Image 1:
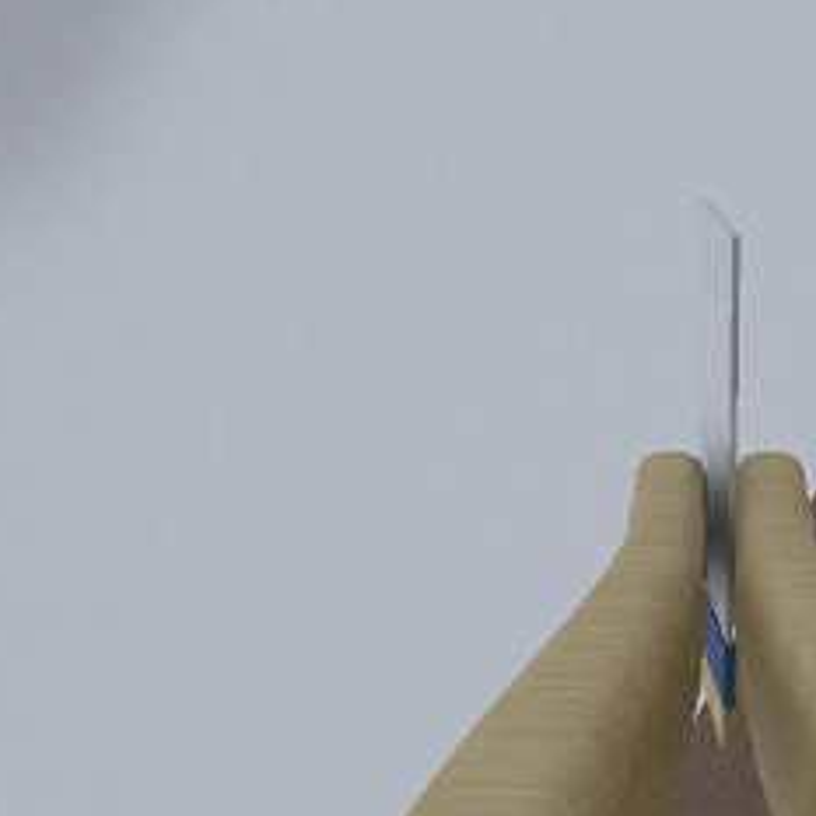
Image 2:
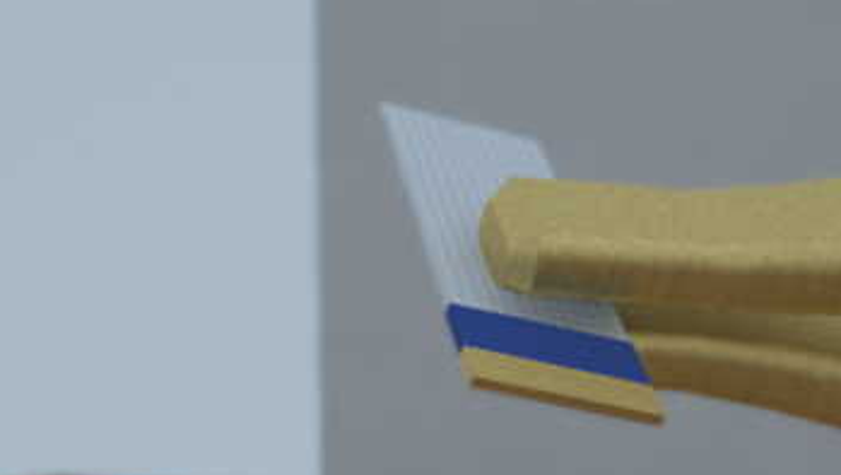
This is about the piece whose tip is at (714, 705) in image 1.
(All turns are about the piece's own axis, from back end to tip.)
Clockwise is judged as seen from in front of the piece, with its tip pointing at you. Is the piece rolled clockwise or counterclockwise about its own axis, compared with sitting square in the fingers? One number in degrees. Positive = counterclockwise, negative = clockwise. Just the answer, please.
-9.1
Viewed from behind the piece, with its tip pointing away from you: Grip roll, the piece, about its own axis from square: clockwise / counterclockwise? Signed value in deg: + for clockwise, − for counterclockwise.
-9.1
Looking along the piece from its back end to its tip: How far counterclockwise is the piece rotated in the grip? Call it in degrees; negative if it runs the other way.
9.1
